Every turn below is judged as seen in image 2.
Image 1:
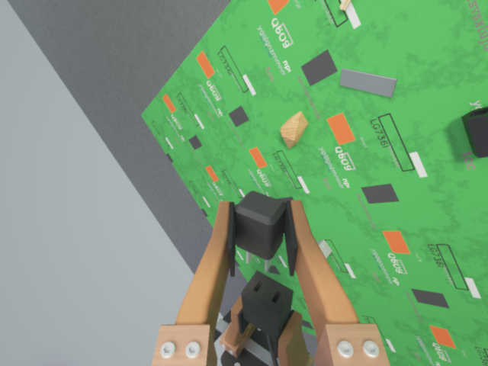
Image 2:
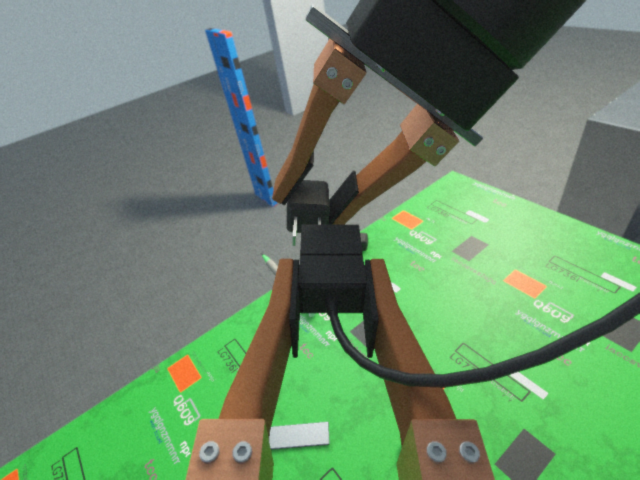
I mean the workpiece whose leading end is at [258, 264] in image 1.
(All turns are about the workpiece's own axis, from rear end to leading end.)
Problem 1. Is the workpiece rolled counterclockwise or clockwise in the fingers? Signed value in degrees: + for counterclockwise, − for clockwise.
30
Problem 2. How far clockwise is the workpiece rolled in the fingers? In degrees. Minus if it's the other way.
-30
